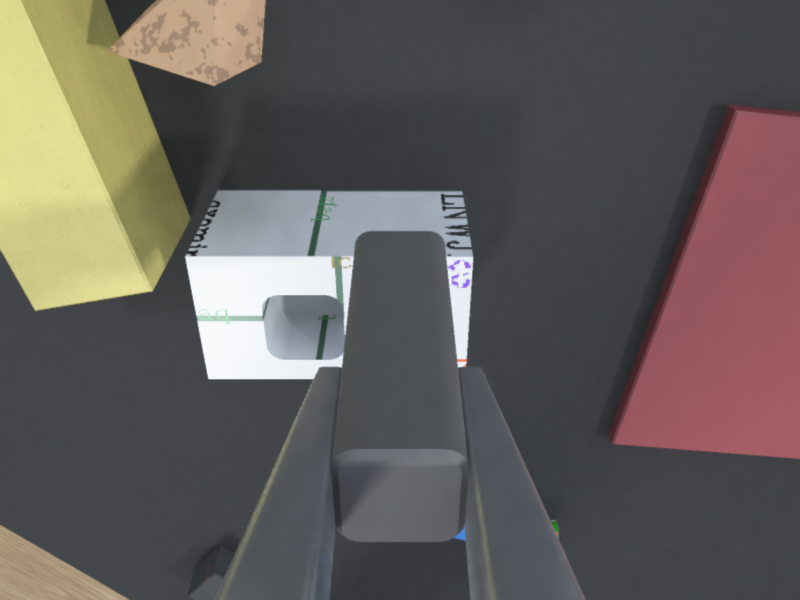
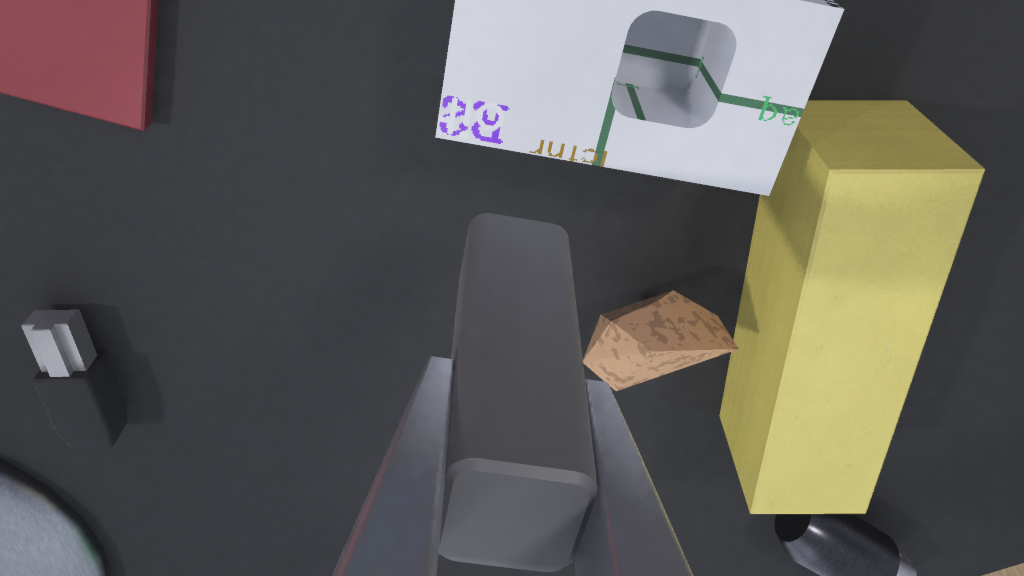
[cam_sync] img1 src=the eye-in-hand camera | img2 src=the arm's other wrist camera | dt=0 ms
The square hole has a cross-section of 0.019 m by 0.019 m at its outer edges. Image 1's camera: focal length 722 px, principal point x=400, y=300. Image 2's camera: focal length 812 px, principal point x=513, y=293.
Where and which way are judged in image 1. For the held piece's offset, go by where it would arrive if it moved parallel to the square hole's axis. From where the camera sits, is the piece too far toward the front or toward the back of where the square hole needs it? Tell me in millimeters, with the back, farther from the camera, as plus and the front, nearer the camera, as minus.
-32 mm
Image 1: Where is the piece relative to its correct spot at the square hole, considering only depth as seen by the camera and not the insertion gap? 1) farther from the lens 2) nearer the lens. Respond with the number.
2
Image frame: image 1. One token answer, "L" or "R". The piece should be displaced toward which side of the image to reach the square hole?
L
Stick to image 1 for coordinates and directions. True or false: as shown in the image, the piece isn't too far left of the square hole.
True
